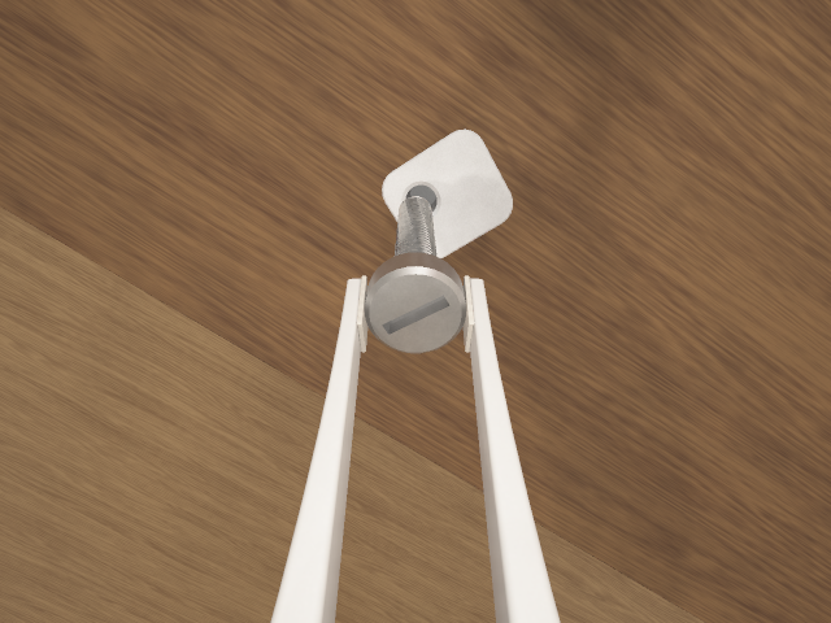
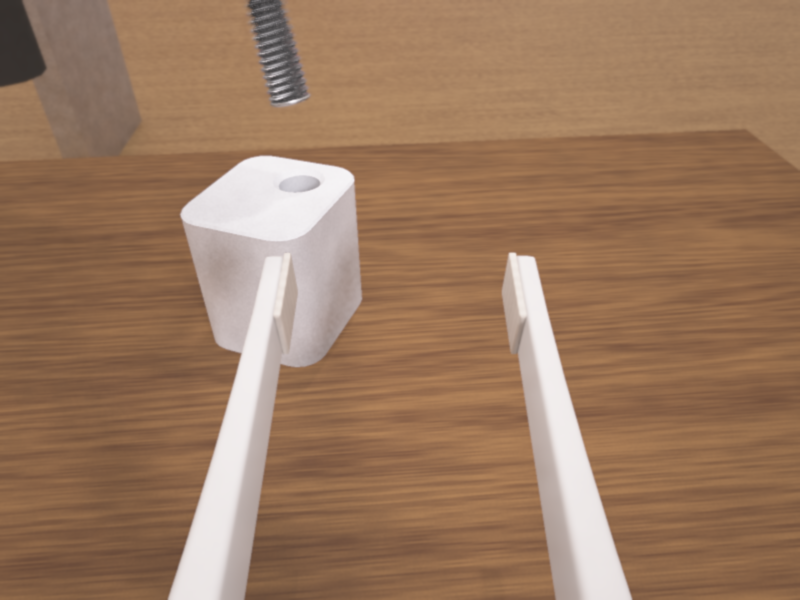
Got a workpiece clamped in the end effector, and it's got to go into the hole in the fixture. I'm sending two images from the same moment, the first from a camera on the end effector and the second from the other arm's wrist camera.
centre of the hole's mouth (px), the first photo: (421, 201)
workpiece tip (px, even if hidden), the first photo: (415, 212)
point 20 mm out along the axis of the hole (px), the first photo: (419, 205)
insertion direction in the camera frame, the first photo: [0.04, -0.32, 0.94]
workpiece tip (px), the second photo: (290, 101)
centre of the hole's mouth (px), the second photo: (299, 180)
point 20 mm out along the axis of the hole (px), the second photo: (292, 133)
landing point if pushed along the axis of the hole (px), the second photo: (300, 177)
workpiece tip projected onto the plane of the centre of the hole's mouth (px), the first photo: (417, 205)

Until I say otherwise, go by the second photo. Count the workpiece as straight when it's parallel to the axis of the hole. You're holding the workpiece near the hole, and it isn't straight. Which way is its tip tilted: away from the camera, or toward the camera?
toward

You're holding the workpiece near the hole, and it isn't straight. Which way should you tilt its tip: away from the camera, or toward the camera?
away

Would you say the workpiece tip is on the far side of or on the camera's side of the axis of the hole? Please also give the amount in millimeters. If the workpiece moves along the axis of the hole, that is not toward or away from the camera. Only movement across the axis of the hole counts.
2.3 mm to the far side

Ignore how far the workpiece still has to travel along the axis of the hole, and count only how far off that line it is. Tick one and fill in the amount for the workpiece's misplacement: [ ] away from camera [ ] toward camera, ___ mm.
Away from camera, 2.3 mm

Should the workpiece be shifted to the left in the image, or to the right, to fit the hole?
It should be shifted to the left.

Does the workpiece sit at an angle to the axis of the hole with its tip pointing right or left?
right

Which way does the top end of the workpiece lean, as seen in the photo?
Left
